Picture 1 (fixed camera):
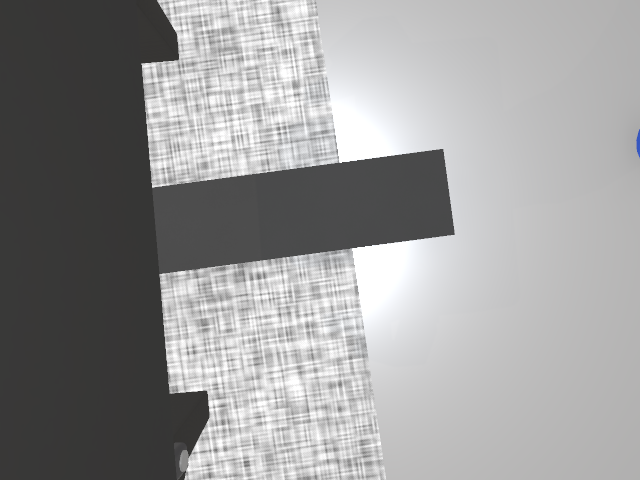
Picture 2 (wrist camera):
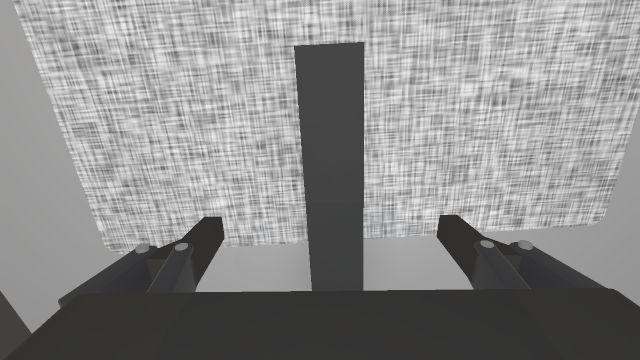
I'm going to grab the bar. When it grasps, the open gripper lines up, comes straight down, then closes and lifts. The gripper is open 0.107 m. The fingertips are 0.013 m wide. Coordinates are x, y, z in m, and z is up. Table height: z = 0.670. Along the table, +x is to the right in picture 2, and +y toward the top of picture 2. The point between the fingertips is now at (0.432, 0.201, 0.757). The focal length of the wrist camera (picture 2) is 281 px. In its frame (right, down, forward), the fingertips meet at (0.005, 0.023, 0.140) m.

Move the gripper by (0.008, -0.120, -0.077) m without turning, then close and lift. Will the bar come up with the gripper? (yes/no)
no

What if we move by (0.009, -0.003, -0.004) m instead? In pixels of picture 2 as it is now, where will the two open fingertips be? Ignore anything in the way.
(244, 228) and (451, 226)

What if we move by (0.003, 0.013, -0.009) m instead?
(231, 197) and (440, 195)

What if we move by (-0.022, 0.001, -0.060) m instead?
(217, 183) and (371, 182)

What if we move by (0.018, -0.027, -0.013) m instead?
(267, 258) and (454, 256)

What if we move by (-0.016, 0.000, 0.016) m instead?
(175, 245) and (415, 243)

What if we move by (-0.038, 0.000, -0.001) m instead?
(147, 227) and (361, 225)

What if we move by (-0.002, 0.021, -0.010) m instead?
(219, 181) and (430, 180)
